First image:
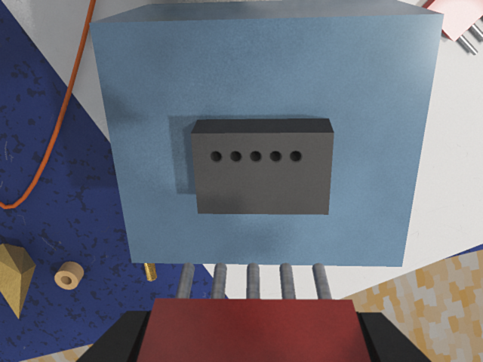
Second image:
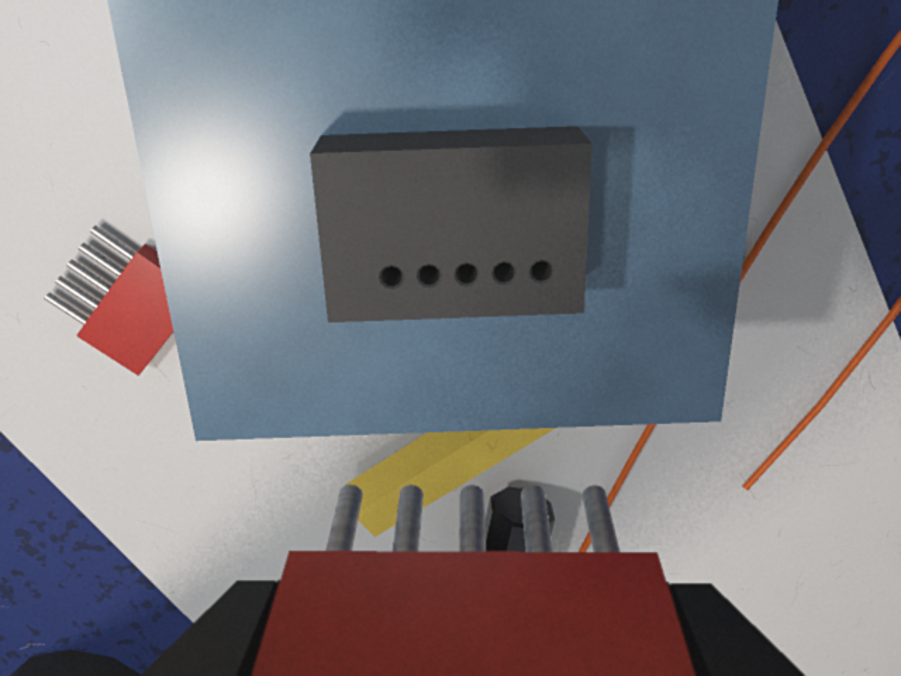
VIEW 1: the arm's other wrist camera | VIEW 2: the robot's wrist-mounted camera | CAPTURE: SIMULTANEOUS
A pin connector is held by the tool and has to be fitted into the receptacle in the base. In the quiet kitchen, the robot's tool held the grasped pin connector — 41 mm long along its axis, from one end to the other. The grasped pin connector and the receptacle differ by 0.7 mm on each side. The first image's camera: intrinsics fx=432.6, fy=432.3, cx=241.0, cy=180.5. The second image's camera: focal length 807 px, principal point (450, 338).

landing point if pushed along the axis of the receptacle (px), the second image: (456, 283)
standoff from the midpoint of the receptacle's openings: 73.7 mm
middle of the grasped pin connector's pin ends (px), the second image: (472, 494)
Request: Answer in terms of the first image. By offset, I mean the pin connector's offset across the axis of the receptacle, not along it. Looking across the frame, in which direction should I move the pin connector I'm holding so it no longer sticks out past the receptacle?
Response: To the left.
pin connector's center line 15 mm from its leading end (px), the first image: (253, 311)
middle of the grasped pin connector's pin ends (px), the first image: (253, 267)
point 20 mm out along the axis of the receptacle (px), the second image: (470, 312)
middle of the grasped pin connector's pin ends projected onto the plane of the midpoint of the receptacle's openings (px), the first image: (260, 152)
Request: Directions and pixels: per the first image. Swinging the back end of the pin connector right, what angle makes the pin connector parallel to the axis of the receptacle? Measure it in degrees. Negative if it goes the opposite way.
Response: -2
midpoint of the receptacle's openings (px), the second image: (466, 274)
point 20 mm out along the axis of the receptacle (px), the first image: (253, 178)
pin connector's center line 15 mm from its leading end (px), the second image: (472, 574)
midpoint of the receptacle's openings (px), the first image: (255, 156)
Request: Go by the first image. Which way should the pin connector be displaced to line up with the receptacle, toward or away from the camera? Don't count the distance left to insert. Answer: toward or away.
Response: away
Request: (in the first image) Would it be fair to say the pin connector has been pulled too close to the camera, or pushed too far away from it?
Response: pulled
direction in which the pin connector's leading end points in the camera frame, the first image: [0.02, -0.44, 0.90]
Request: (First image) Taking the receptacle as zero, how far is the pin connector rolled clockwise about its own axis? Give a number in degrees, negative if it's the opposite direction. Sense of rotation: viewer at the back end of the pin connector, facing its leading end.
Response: 1
